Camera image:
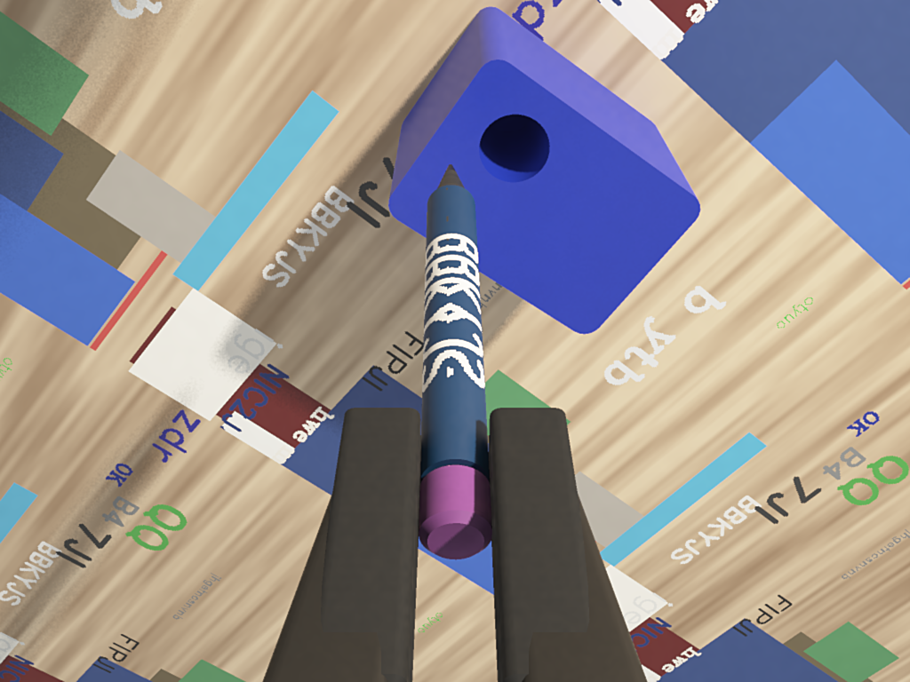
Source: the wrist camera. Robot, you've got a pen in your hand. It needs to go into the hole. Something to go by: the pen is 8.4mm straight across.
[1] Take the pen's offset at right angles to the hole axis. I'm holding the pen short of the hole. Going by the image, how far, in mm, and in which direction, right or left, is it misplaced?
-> 12.6 mm, left
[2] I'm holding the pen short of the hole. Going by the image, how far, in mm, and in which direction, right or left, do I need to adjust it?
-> 12.6 mm, right
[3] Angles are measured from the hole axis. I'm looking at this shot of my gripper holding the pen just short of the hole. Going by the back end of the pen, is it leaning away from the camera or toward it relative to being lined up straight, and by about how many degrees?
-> Away from the camera, 8°
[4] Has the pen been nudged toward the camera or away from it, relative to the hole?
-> Toward it
